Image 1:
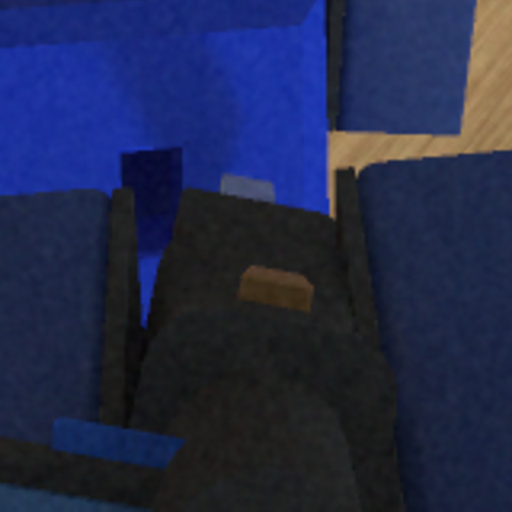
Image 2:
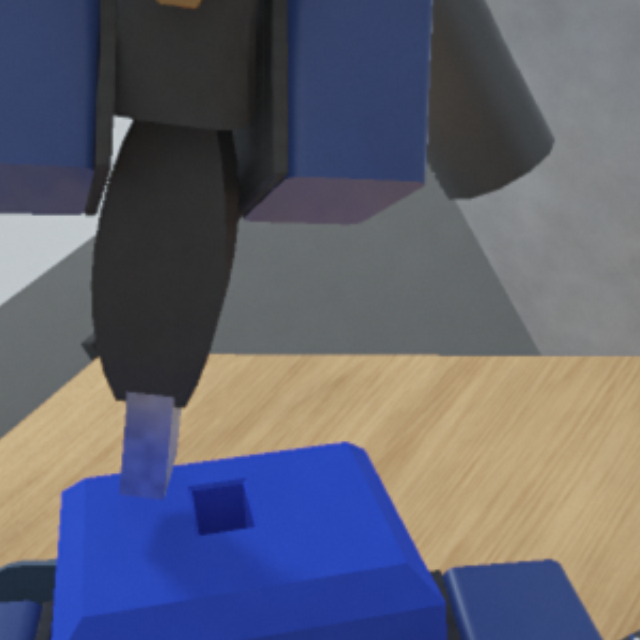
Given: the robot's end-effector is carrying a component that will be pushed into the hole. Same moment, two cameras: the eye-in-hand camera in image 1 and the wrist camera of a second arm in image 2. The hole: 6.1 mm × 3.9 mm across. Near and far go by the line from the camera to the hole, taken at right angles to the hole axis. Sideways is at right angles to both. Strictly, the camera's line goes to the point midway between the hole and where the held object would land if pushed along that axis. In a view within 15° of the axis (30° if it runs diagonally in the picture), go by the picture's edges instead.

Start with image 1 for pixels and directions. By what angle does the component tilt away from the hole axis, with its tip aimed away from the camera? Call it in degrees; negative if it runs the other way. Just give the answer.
+9

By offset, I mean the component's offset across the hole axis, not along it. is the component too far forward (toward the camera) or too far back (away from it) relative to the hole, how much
too far back, 2.6 mm

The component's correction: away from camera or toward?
Toward the camera.

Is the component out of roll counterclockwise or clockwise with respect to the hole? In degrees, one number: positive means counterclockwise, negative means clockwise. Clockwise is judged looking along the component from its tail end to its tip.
-13

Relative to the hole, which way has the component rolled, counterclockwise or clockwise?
clockwise

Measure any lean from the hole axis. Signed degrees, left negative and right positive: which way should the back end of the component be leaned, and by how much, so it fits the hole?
+5°

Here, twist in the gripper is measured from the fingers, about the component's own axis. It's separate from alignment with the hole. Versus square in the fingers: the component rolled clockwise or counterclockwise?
clockwise
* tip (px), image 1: (238, 222)
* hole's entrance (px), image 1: (152, 201)
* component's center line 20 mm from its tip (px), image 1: (243, 314)
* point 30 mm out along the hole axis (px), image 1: (218, 418)
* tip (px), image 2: (148, 475)
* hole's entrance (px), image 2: (222, 505)
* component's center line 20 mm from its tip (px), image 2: (172, 212)
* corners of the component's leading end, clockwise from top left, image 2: (134, 451), (176, 456), (163, 501), (118, 495)
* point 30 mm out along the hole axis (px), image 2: (199, 91)
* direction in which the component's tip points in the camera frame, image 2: [-0.13, 0.95, 0.27]
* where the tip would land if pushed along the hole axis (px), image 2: (151, 509)
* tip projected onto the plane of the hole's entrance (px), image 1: (232, 208)
